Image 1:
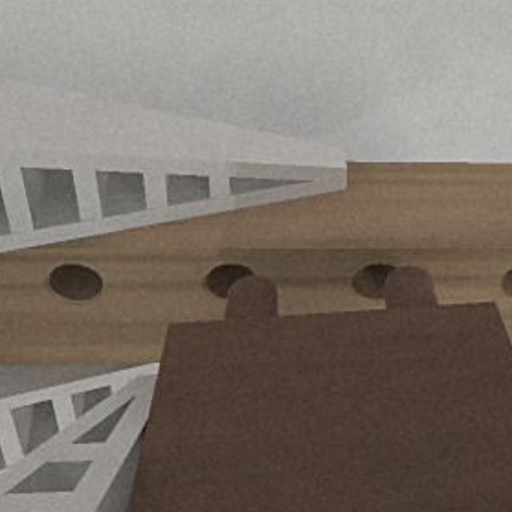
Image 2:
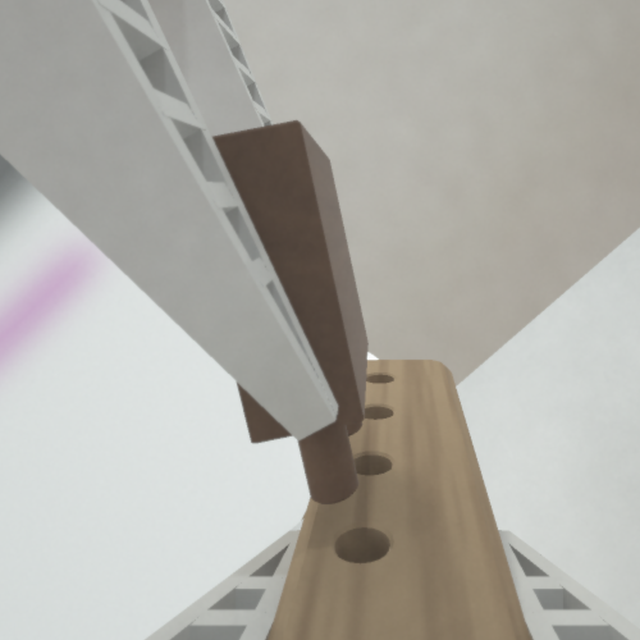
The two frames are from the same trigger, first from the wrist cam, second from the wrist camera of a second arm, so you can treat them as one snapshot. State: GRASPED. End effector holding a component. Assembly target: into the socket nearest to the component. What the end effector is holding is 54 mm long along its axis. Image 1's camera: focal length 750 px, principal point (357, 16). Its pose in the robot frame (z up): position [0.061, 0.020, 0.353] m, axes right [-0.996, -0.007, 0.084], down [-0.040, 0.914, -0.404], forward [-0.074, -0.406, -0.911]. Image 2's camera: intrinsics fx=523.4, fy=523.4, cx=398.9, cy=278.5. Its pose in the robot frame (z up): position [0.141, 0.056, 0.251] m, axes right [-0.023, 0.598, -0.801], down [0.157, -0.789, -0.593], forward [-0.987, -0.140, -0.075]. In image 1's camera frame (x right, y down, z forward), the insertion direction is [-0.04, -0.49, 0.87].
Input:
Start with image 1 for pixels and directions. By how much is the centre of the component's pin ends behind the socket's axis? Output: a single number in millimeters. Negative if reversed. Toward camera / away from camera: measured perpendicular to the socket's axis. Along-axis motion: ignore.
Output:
-4.8
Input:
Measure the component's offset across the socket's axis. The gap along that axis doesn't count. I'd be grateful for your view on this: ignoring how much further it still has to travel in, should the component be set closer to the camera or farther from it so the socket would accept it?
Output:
farther
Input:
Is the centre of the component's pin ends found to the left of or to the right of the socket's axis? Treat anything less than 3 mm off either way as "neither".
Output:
right
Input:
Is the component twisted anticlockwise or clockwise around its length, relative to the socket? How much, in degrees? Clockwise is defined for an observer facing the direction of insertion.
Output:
anticlockwise, 3°
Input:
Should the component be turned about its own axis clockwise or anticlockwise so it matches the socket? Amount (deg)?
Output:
clockwise, 3°
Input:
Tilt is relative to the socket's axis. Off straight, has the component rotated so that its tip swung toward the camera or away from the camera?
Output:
Away from the camera
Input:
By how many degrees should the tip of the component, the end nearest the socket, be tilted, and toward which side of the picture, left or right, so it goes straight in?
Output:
2° to the right
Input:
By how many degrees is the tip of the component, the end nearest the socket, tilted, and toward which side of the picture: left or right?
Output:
2° to the left
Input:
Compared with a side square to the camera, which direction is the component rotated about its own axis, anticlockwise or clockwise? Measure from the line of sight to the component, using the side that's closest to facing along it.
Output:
clockwise
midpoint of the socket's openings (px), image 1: (305, 284)
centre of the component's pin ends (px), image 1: (330, 289)
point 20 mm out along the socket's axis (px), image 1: (303, 402)
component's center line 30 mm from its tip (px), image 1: (343, 464)
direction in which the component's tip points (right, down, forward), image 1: [-0.08, -0.31, 0.95]
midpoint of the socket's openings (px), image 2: (367, 497)
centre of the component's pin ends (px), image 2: (340, 457)
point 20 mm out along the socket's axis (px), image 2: (366, 385)
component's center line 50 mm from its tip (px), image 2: (277, 174)
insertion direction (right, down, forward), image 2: [0.00, 0.99, 0.16]
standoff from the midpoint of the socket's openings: 5.1 mm
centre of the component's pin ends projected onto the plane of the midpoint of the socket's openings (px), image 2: (341, 484)
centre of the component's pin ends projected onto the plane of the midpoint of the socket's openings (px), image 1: (330, 262)
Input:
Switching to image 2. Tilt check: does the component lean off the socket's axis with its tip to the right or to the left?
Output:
right
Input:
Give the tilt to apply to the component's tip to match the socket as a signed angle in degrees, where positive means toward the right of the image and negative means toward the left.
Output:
-11°
